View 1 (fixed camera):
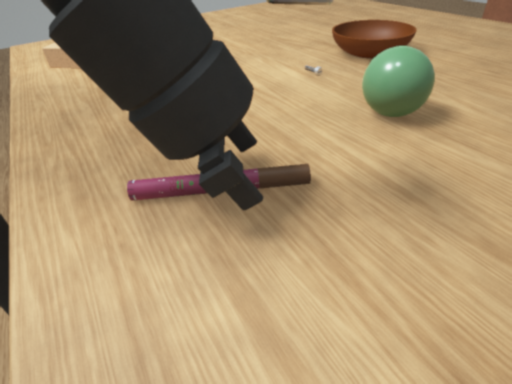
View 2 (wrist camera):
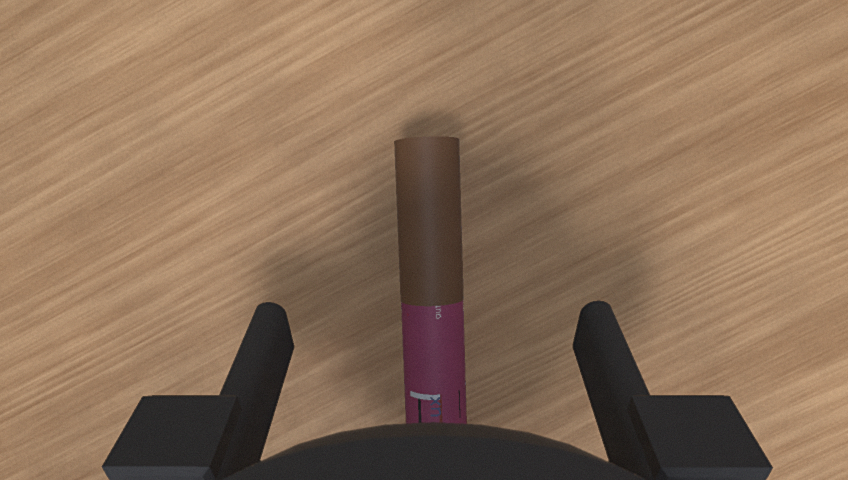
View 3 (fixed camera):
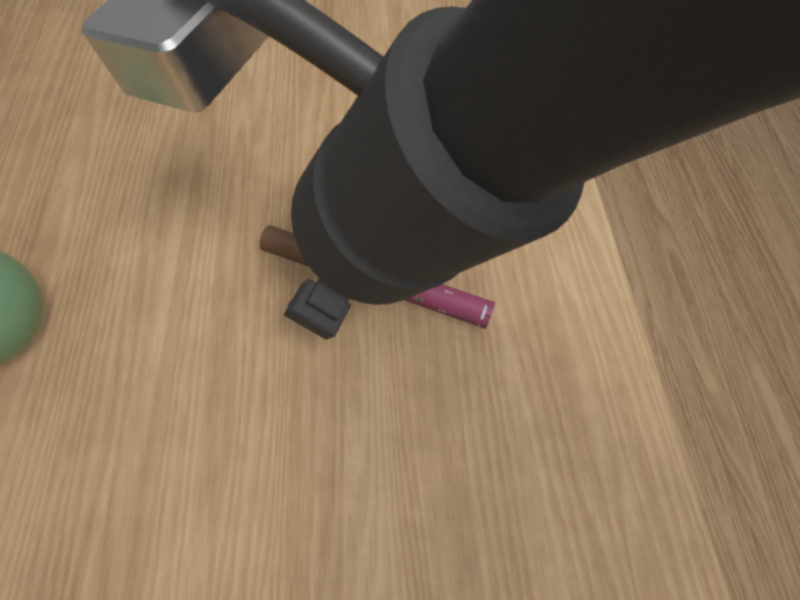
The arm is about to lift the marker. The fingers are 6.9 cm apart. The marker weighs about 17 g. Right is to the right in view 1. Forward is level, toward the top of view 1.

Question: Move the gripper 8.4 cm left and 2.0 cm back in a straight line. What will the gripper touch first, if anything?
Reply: Nothing
